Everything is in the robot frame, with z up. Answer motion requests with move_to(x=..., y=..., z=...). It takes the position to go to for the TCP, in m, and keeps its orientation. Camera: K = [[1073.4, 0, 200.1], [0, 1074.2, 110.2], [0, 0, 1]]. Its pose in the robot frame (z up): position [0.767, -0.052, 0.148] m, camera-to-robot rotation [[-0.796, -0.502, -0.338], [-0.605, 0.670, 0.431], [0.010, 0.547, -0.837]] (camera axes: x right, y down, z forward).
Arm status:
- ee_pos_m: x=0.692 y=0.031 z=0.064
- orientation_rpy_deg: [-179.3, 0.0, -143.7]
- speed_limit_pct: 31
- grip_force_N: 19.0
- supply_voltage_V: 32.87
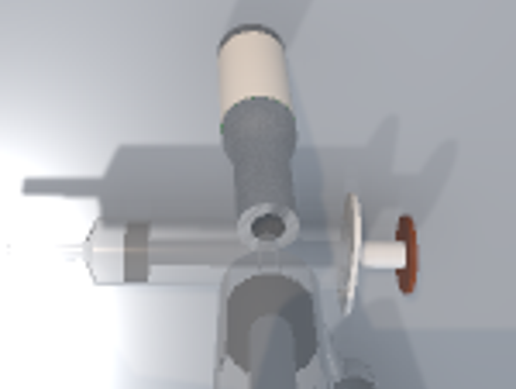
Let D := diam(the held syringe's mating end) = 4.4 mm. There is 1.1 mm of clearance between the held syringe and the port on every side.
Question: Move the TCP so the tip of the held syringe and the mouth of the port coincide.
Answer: move_to(x=0.694, y=0.029, z=0.063)
